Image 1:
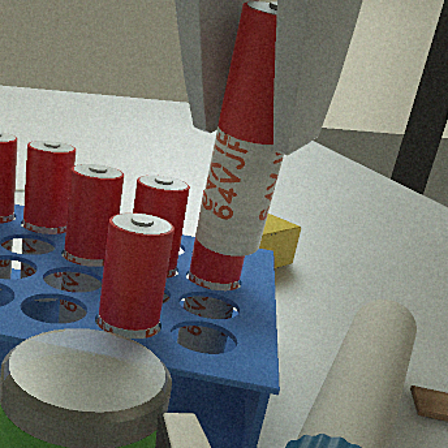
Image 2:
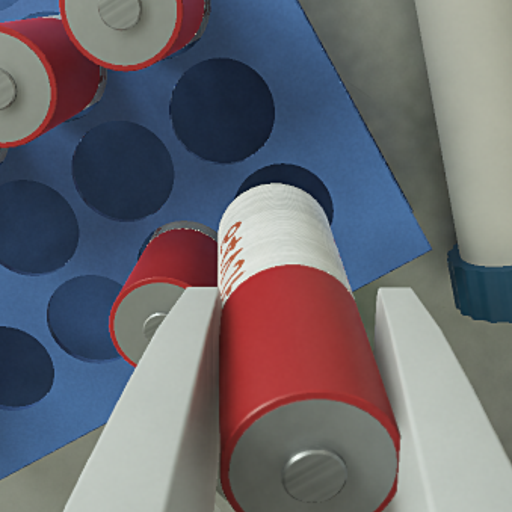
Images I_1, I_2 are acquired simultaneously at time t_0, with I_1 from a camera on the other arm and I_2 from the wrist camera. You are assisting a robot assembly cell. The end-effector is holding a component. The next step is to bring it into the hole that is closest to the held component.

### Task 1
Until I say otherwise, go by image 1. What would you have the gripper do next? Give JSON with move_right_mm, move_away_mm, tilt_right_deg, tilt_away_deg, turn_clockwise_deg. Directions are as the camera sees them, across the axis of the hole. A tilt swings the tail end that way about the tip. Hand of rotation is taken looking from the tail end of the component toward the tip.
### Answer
{"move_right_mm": -1.4, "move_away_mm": -4.6, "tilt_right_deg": -2, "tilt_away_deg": 7, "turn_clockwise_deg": 0}
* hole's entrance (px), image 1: (203, 336)
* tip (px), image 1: (227, 240)
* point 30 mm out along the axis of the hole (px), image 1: (219, 255)
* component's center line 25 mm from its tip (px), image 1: (244, 168)
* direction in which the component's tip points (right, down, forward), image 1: [-0.15, 0.82, 0.55]
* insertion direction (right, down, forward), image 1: [-0.14, 0.89, 0.44]
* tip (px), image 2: (274, 236)
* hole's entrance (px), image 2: (283, 213)
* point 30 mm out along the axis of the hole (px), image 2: (280, 254)
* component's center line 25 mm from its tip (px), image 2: (283, 294)
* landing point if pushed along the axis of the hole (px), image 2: (278, 193)
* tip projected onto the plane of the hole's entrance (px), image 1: (209, 331)
